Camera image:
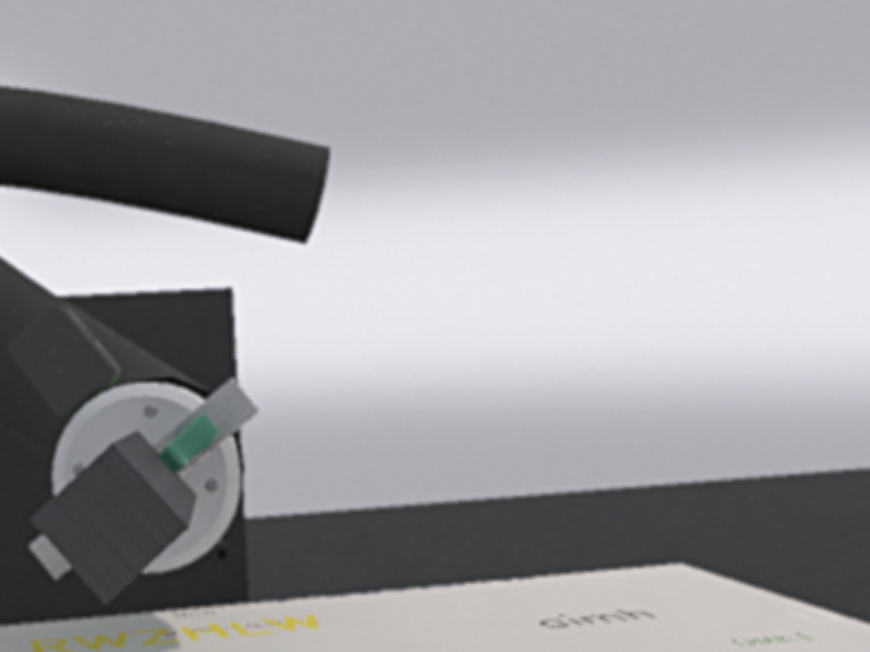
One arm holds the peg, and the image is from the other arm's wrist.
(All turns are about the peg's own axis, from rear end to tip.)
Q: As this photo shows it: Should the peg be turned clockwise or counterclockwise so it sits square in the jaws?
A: clockwise

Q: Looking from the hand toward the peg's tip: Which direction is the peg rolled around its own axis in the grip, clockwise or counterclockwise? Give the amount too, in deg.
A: clockwise, 3°

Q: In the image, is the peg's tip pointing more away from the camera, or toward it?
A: toward

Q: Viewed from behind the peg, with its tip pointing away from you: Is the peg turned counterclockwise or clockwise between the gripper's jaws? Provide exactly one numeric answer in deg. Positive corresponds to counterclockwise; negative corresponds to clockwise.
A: -3

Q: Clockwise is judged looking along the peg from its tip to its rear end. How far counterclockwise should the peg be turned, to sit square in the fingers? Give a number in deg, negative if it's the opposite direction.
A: -3
